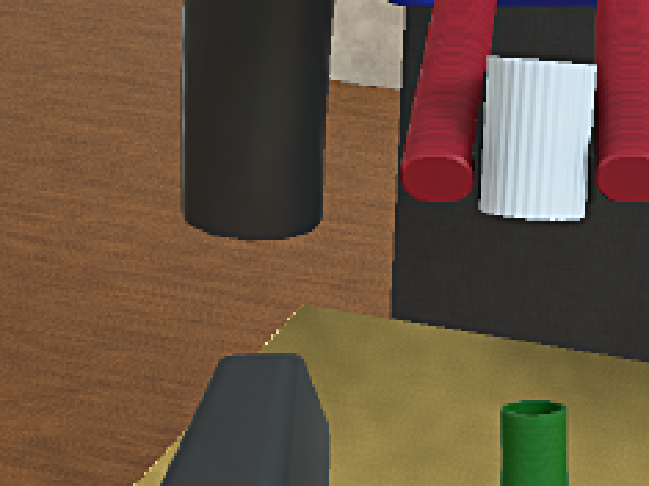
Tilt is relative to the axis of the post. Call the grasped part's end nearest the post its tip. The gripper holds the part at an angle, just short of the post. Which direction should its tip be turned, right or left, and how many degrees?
Right, 4 degrees
